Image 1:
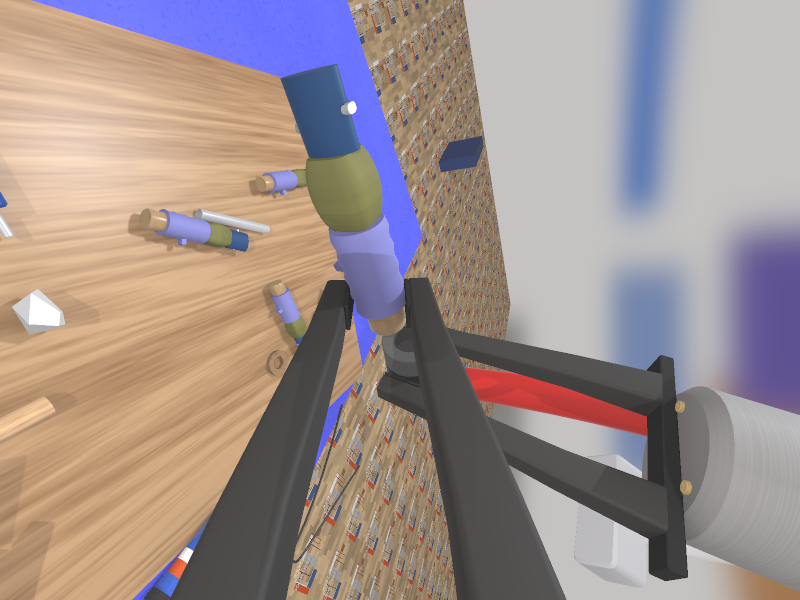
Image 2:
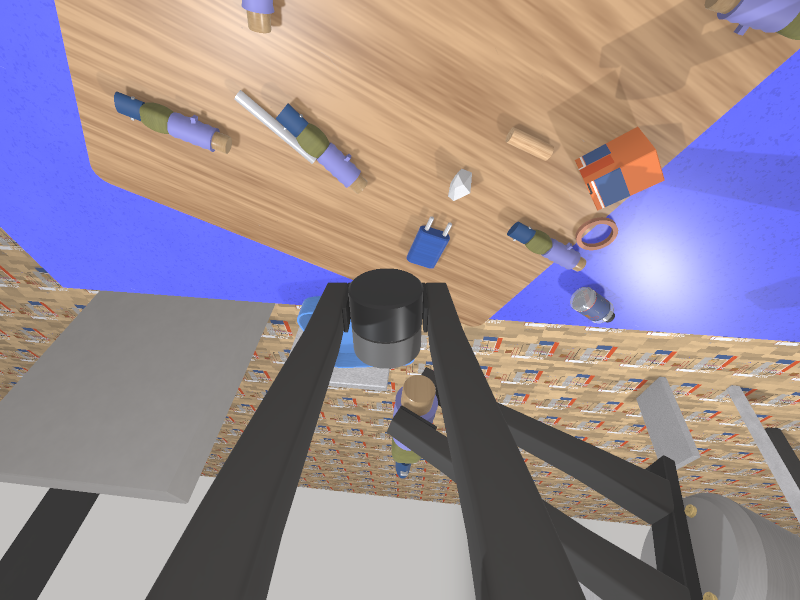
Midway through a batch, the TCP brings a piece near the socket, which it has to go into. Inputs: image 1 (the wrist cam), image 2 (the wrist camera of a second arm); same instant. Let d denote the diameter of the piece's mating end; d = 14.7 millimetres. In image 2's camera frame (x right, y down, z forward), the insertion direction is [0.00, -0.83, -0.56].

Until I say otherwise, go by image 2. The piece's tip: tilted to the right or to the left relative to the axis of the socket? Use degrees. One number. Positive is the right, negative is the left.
+5

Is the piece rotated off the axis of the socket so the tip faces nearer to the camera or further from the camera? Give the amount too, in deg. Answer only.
11 degrees nearer

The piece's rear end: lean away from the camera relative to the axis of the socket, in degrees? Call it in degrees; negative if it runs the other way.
+11

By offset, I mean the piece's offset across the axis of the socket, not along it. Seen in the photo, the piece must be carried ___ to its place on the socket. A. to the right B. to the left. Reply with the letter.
B

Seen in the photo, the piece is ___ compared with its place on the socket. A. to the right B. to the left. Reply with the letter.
A

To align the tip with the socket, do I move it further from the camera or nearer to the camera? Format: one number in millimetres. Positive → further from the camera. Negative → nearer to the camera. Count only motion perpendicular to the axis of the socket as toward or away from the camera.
-1.7

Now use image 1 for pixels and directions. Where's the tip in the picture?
[388, 323]

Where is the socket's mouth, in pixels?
[409, 338]

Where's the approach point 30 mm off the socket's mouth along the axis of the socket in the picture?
[404, 294]

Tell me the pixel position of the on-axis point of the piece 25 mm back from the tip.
[372, 272]

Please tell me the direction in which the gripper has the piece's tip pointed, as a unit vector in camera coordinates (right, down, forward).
[0.21, 0.77, 0.61]

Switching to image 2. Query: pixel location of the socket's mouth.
[387, 345]

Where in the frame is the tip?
[419, 388]

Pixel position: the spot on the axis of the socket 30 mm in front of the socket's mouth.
[388, 396]

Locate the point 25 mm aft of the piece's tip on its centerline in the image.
[413, 415]

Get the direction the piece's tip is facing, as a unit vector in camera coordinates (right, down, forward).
[0.08, -0.71, -0.70]

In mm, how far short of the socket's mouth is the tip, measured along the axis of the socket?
26.5 mm

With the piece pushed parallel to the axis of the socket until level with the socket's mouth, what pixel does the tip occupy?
[421, 342]

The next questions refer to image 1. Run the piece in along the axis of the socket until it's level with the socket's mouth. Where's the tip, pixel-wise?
[394, 360]
